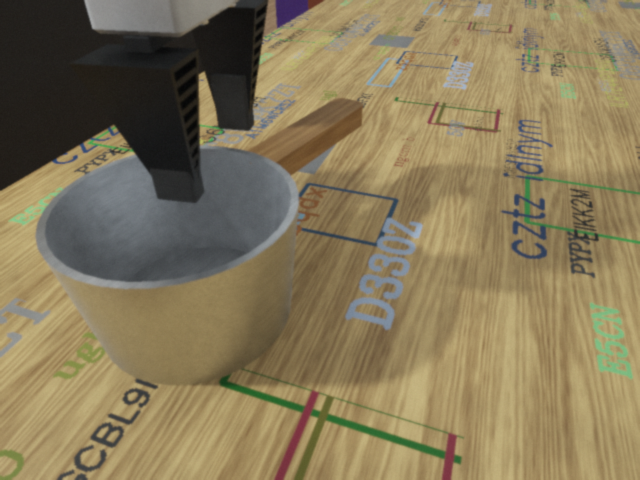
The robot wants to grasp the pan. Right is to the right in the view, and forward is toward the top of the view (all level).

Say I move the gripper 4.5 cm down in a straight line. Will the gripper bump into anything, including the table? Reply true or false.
false
